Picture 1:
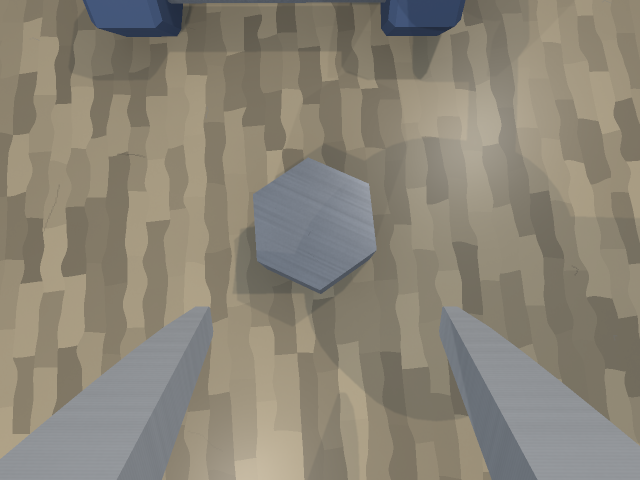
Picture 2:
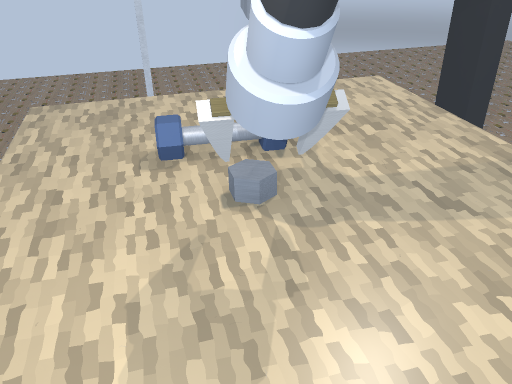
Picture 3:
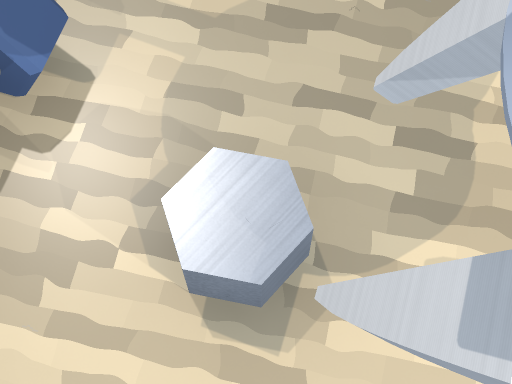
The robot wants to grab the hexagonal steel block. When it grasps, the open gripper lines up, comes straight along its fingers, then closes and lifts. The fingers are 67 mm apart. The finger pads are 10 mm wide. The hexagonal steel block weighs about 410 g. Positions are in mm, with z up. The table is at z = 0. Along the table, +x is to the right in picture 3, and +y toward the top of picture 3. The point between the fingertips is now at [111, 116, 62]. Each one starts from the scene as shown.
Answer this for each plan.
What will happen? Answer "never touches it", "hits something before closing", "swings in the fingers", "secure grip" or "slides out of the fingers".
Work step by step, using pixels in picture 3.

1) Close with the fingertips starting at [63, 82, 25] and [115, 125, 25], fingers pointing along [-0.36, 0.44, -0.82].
Open fingertips: [201, 331] and [355, 210]
Their height above the table: 25 mm
Way in: clear.
The fingers overlap it by 2 mm from their tips.
They meet a corner or a slope.
That's too steep for friction to hold.
Answer: slides out of the fingers

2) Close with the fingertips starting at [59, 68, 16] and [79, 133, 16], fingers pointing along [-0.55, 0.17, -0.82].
Open fingertips: [190, 380] and [250, 200]
Their height above the table: 16 mm
Way in: a finger hits the hexagonal steel block at [285, 197].
Answer: hits something before closing

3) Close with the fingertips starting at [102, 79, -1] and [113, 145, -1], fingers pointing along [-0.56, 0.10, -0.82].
Open fingertips: [315, 359] and [340, 189]
Their height above the table: -1 mm
Way in: a finger hits the table at [355, 190].
Answer: hits something before closing

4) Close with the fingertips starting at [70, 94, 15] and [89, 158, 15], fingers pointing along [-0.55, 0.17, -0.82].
Open fingertips: [223, 306] and [278, 140]
Their height above the table: 15 mm
Way in: clear.
The fingers overlap it by 20 mm from their tips.
Width at the pads: 47 mm
Once gripped, the pads press on it head-on.
Weight: about 410 g
Center of mass: [237, 228]
The pads can hold that.
Answer: secure grip

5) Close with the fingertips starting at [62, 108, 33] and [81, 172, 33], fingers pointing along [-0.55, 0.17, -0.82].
Open fingertips: [198, 247] and [257, 80]
Their height above the table: 33 mm
Way in: clear.
Between the pads: nothing. They close 3 mm short of it.
Answer: never touches it

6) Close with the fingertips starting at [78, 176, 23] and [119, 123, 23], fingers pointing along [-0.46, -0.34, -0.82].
Open fingertips: [249, 87] and [364, 218]
Their height above the table: 23 mm
Way in: clear.
Between the pads: nothing. They close 9 mm short of it.
Answer: never touches it

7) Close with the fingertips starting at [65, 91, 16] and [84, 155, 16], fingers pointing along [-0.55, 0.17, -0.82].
Open fingertips: [210, 313] and [266, 145]
Their height above the table: 16 mm
Way in: clear.
The fingers overlap it by 17 mm from their tips.
Width at the pads: 47 mm
Once gripped, the pads press on it head-on.
Weight: about 410 g
Center of mass: [237, 228]
The pads can hold that.
Answer: secure grip

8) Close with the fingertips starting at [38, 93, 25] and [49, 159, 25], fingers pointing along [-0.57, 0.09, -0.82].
Open fingertips: [127, 299] and [169, 124]
Their height above the table: 25 mm
Way in: clear.
The fingers overlap it by 7 mm from their tips.
They meet a corner or a slope.
That's too steep for friction to hold.
Answer: slides out of the fingers
